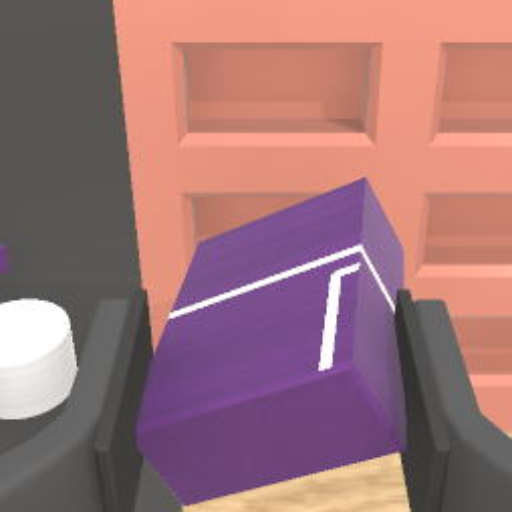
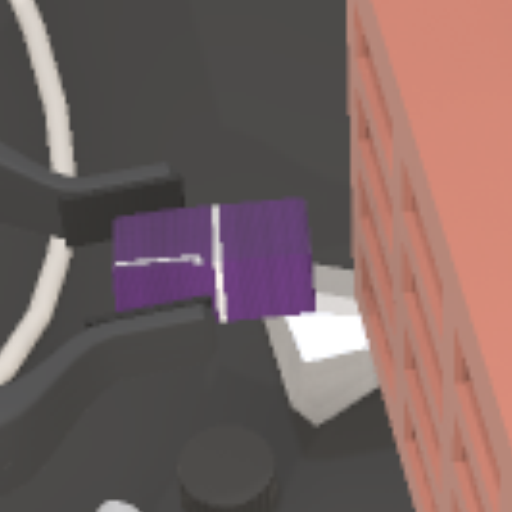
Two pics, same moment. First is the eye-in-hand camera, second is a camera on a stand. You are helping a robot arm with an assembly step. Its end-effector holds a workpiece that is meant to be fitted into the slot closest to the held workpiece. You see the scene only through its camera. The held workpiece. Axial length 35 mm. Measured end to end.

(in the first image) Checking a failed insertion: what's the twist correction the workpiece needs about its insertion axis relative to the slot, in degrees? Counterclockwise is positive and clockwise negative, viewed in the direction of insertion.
-28°
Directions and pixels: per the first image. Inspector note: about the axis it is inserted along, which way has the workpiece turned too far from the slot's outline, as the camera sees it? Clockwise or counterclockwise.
counterclockwise
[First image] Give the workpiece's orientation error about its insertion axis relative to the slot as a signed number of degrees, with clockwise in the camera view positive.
-28°
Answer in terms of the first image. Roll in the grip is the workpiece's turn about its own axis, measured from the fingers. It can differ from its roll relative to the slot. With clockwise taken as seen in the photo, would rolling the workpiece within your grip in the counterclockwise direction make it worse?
Yes
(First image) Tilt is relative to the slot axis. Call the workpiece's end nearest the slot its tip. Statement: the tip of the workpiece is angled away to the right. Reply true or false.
true
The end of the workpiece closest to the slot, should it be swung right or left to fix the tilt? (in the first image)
It should be swung left.
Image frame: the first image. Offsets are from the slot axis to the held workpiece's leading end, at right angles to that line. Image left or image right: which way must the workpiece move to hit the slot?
Image left
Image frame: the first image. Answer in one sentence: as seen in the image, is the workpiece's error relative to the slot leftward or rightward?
Its error is rightward.
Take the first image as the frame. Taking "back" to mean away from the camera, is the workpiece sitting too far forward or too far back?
too far forward
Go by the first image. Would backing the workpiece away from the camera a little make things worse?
No
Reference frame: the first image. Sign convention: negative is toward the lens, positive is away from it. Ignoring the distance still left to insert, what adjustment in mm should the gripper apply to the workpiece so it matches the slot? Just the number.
6.5
